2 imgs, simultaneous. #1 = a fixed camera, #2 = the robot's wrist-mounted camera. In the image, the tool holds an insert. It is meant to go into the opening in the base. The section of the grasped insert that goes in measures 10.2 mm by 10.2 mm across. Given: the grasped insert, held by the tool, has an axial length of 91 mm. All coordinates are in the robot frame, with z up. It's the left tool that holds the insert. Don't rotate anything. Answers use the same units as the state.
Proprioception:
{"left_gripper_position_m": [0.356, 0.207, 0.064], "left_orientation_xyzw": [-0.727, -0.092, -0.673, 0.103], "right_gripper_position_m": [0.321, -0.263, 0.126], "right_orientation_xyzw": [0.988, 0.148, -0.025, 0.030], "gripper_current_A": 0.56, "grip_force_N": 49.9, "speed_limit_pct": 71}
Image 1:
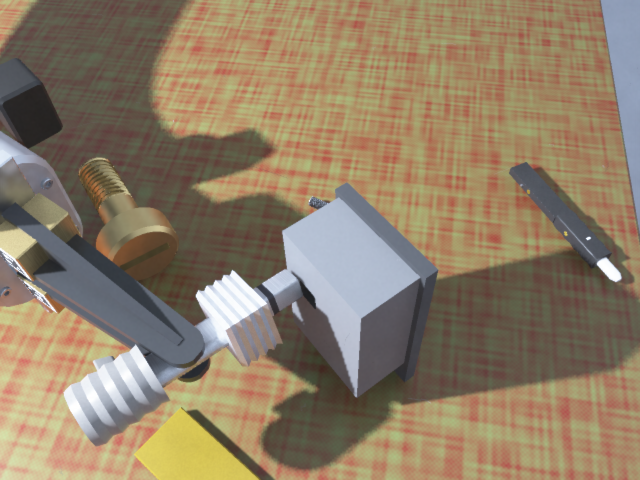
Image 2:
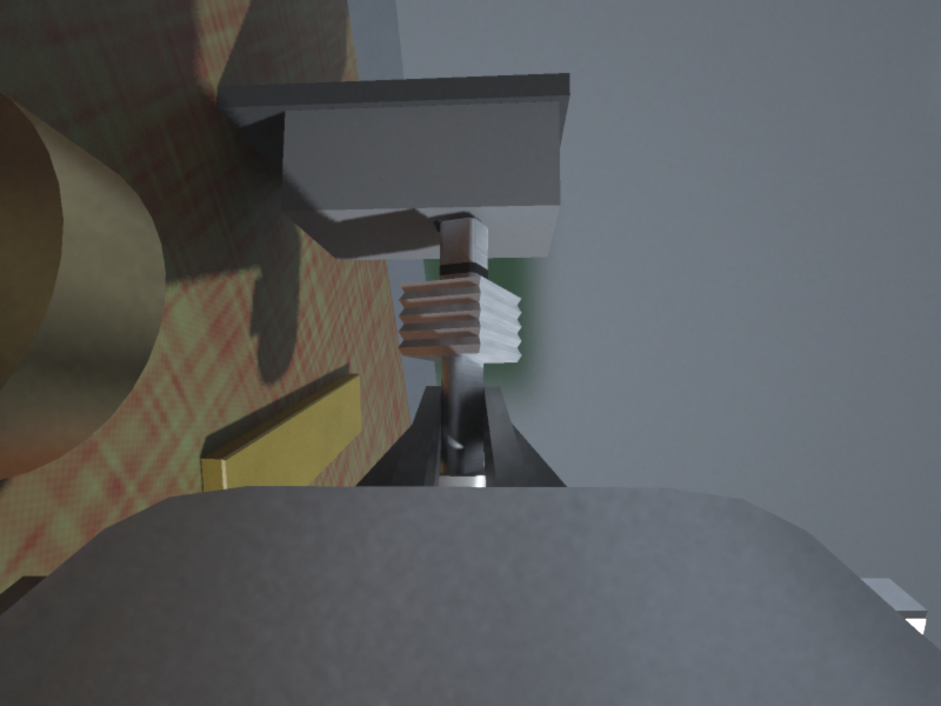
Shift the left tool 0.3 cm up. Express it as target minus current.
[0.000, 0.000, 0.003]
